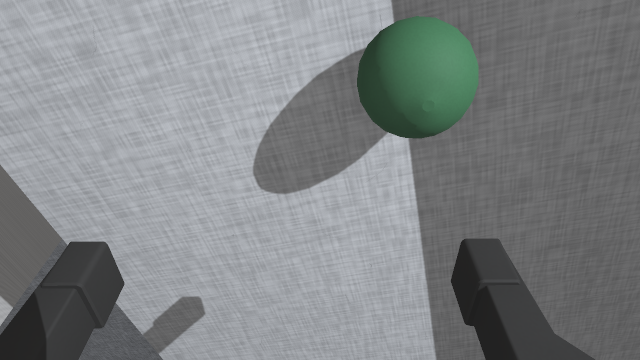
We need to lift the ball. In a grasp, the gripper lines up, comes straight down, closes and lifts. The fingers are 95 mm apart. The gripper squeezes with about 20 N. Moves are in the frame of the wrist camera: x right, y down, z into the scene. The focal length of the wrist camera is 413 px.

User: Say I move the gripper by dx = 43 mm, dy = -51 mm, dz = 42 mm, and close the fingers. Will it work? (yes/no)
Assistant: yes

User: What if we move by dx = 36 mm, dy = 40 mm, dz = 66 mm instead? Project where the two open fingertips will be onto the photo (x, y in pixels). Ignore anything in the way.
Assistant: [272, 323] and [488, 321]

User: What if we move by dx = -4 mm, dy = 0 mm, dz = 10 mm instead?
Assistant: [120, 256] and [430, 254]
